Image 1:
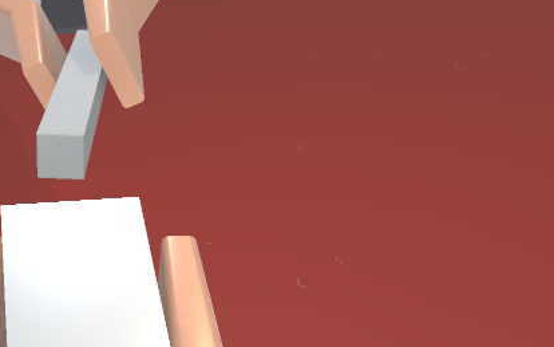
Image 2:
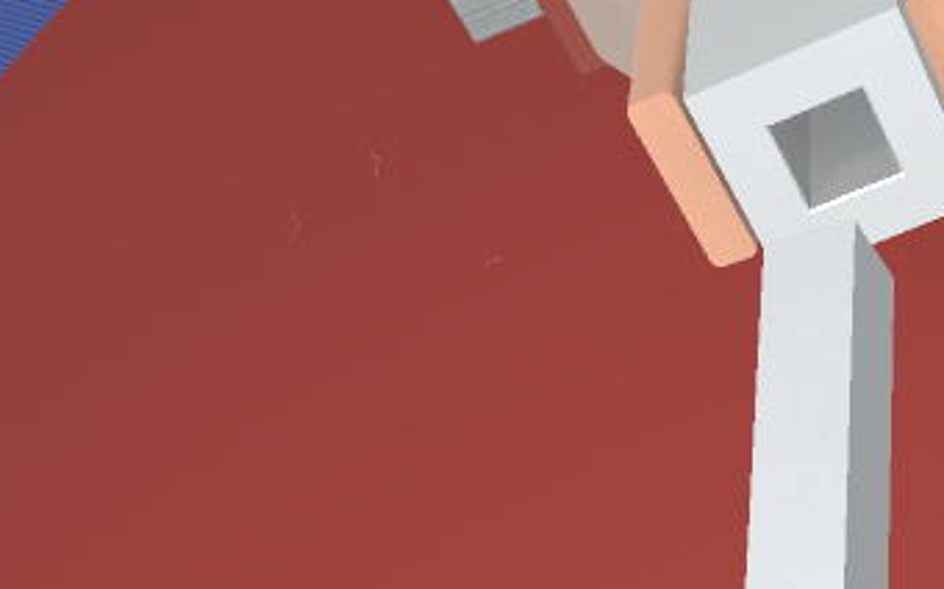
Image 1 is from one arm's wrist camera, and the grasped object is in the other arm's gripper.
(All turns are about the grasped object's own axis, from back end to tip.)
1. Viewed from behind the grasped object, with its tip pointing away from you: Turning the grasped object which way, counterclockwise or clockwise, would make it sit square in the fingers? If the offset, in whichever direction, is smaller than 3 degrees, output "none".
Clockwise

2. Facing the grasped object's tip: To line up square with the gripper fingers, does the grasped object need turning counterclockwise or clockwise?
Counterclockwise

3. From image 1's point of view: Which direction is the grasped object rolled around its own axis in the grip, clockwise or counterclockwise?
Clockwise

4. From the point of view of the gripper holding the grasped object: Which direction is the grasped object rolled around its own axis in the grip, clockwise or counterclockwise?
Counterclockwise
